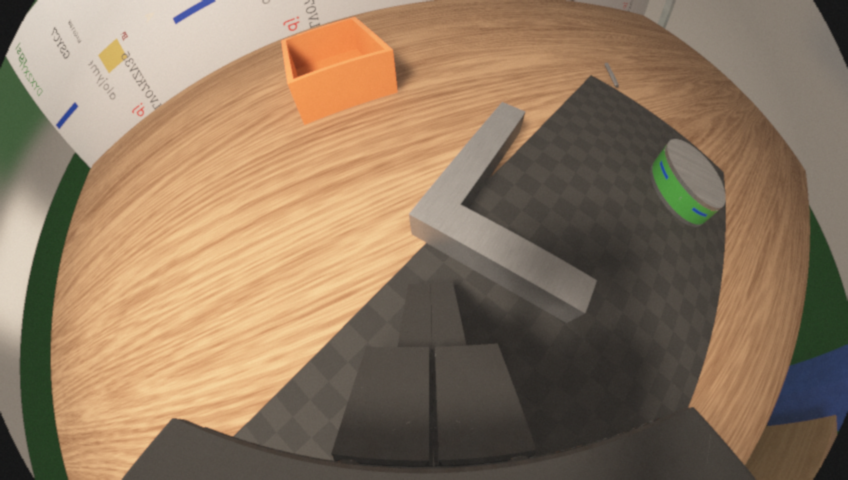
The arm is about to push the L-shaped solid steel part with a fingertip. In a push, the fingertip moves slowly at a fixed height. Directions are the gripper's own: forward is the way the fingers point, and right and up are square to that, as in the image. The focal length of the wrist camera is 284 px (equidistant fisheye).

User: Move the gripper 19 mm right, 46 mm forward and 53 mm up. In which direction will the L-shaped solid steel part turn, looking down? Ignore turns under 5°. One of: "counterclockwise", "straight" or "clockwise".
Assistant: clockwise

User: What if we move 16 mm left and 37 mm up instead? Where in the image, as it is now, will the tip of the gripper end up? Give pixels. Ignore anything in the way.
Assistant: (399, 235)
